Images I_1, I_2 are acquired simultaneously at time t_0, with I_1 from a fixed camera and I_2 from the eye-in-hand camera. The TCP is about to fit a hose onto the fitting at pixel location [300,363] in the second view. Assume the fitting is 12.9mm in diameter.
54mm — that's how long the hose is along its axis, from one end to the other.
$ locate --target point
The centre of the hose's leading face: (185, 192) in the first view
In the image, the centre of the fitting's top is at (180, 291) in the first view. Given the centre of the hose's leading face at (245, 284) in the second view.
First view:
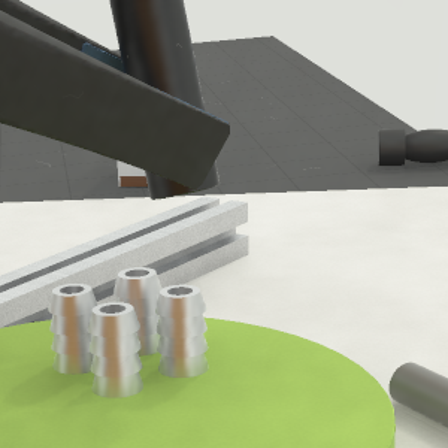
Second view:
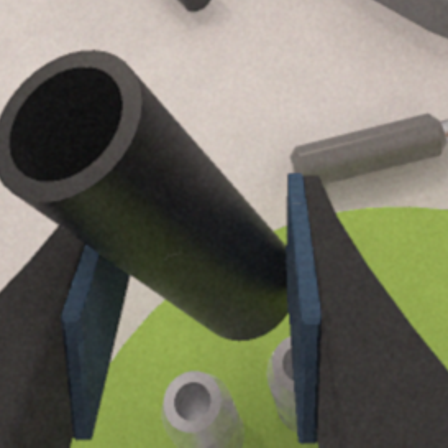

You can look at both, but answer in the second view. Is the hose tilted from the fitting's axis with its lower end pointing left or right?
Right
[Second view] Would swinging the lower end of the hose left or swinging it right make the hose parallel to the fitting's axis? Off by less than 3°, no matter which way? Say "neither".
Left
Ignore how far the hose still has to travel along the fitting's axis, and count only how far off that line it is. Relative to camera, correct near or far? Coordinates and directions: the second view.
Near
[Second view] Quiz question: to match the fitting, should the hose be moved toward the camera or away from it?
Toward it
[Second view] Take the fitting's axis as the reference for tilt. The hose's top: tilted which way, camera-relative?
Toward the camera.
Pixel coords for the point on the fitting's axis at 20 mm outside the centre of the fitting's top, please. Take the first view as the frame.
(176, 213)
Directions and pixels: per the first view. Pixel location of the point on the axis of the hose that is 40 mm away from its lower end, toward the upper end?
(152, 30)
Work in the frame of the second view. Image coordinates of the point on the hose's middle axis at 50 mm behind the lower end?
(85, 140)
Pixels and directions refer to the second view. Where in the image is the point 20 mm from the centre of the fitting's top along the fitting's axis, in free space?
(291, 318)
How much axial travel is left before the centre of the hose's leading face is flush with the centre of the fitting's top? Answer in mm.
23.2 mm
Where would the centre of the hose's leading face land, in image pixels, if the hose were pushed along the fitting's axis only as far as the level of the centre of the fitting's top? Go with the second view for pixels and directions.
(261, 338)
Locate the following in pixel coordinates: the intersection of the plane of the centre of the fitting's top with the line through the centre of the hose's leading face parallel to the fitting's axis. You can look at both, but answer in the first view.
(188, 280)
